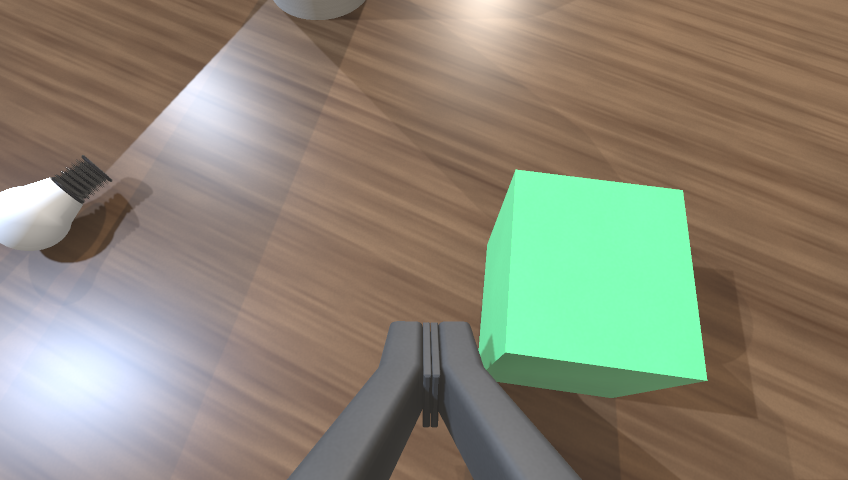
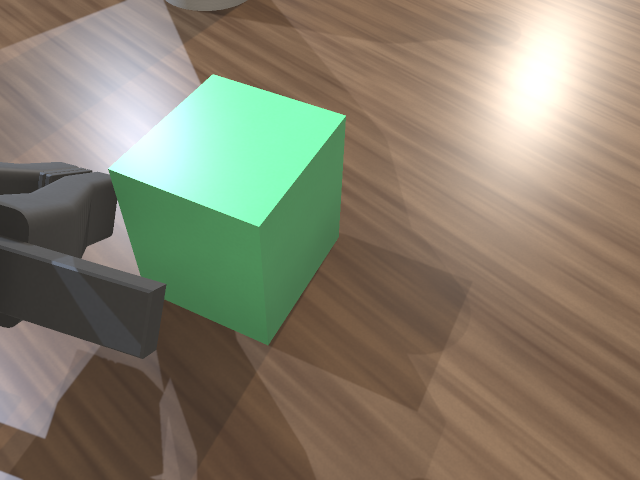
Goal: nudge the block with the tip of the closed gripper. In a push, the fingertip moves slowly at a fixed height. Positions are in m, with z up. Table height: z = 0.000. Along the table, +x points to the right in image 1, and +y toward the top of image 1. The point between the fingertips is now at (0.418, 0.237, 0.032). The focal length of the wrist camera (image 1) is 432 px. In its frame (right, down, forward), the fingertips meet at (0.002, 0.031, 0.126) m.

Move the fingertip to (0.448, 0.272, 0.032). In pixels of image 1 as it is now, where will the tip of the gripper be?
(520, 237)

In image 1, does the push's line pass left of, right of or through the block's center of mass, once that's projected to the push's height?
Left of it

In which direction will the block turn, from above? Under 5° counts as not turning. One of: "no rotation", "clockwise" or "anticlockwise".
clockwise

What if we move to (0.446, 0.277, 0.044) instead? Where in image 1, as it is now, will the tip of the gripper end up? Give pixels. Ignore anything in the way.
(522, 206)

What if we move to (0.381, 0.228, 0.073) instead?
(246, 357)
